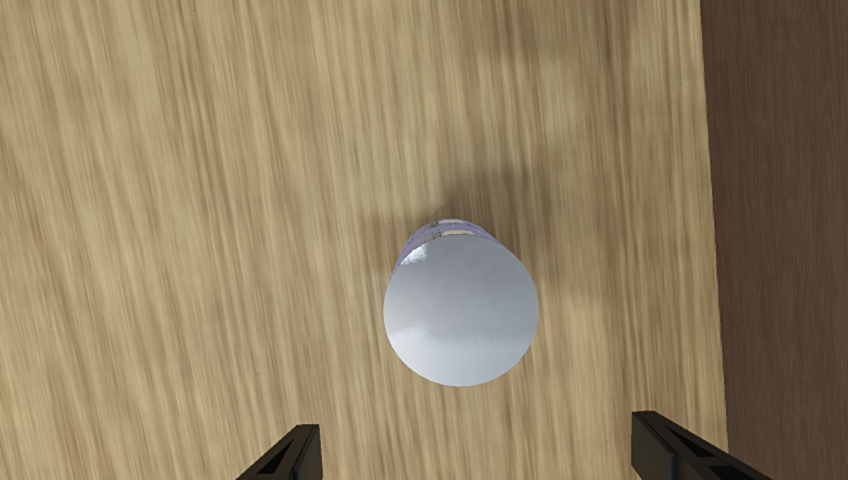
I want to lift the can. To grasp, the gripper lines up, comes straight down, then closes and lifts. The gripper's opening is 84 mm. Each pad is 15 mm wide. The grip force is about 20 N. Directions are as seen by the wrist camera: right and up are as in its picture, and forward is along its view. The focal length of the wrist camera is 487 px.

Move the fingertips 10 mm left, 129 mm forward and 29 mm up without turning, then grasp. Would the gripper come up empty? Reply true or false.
true

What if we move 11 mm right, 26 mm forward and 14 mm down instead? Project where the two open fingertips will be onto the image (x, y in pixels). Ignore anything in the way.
(370, 458) and (629, 448)

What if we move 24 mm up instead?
(321, 363) and (630, 351)

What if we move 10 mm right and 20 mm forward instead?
(366, 422) and (634, 411)

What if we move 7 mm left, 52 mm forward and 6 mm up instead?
(330, 375) and (552, 366)

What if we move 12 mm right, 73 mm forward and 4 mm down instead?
(386, 385) and (585, 377)

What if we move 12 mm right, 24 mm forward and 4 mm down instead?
(375, 431) and (637, 421)

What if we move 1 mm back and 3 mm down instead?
(320, 461) and (632, 449)
